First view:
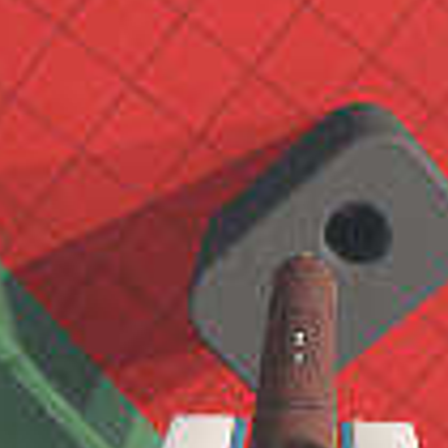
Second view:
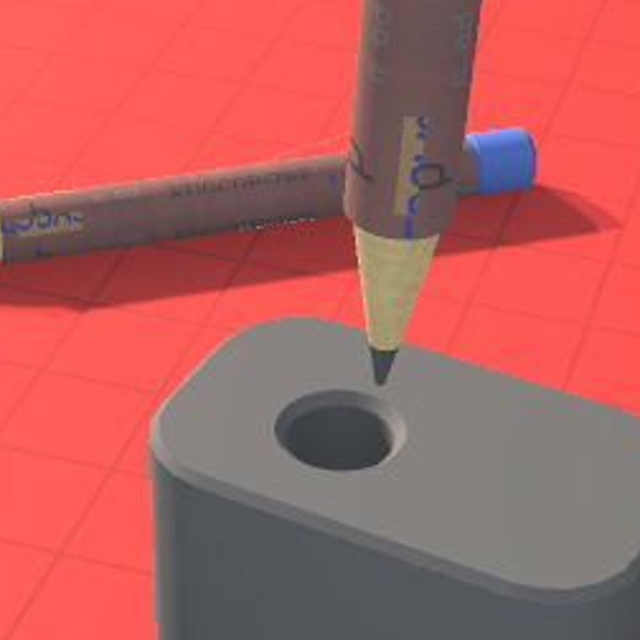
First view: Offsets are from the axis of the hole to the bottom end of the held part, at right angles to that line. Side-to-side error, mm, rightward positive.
-10 mm
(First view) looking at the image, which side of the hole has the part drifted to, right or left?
left
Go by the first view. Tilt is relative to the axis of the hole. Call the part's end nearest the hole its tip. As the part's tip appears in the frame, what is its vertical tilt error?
Tip tilted up
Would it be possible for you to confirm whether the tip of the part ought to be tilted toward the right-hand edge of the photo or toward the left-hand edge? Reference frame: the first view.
It ought to be tilted toward the left-hand edge.
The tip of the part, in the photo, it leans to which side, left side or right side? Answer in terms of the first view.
right
